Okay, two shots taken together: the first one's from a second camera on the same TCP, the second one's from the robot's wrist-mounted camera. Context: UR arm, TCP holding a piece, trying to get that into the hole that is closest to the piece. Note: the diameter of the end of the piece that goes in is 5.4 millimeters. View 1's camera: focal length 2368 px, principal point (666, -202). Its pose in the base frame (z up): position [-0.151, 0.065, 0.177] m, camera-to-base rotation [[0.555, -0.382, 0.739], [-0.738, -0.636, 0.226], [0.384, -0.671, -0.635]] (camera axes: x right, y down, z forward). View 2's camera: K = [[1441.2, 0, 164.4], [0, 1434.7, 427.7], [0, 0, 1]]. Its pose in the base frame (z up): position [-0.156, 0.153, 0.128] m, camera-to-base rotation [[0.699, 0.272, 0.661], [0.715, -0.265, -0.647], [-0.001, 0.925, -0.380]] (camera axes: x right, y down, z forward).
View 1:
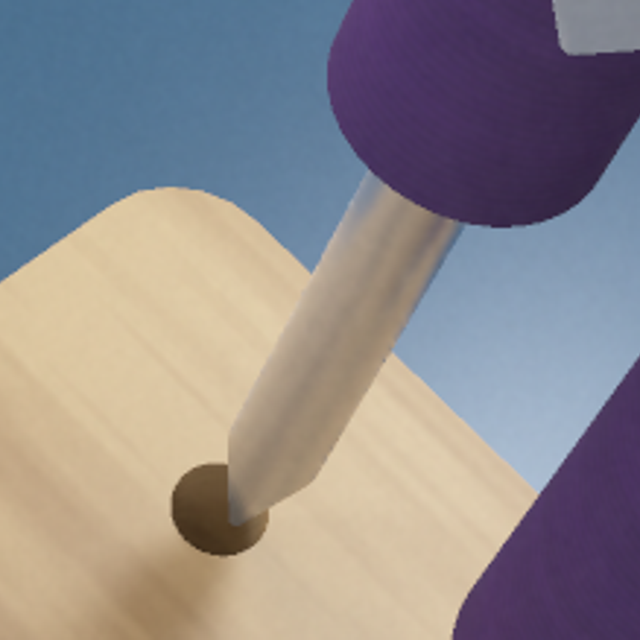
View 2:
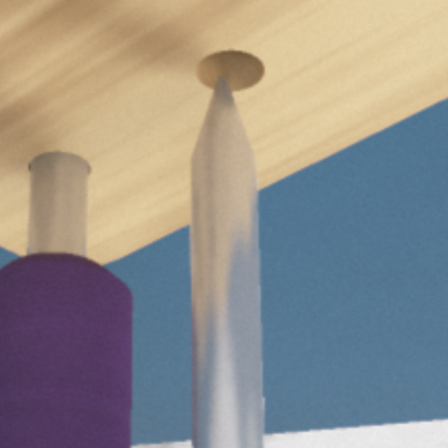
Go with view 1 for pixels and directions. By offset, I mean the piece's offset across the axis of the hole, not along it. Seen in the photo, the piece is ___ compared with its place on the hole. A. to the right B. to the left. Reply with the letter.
A
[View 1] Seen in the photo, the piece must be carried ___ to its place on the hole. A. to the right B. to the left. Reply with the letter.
B
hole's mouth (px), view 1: (220, 508)
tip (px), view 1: (236, 519)
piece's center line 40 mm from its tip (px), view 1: (471, 101)
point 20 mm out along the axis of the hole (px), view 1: (323, 320)
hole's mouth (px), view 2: (230, 71)
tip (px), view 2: (221, 79)
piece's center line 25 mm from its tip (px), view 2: (226, 350)
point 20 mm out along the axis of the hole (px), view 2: (234, 285)
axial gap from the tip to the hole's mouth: 0.1 mm
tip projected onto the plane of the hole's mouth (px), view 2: (221, 77)
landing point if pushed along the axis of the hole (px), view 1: (235, 520)
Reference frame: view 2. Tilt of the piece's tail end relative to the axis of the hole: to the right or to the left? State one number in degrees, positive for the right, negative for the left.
0
